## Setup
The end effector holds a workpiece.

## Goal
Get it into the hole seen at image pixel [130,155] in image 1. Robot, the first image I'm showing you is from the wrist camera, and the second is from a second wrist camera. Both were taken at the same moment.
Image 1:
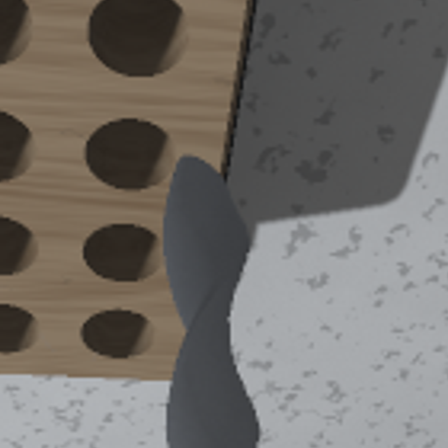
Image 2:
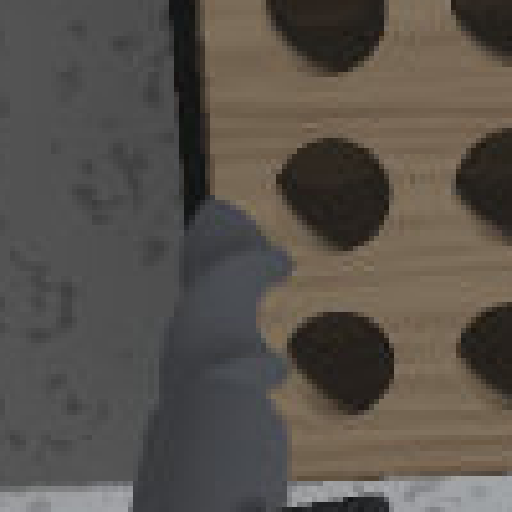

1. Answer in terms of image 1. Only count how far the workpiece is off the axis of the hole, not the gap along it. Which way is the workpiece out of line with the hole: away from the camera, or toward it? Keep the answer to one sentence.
It is out of line toward the camera.

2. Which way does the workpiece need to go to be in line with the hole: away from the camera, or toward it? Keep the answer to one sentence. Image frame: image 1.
It needs to go away from the camera.

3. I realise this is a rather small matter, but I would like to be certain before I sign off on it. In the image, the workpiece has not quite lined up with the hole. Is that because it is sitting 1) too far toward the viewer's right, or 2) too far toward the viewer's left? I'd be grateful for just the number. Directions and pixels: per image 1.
1

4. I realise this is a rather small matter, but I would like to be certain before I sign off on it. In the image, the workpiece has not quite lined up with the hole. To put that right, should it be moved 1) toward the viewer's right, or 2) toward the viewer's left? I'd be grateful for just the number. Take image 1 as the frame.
2
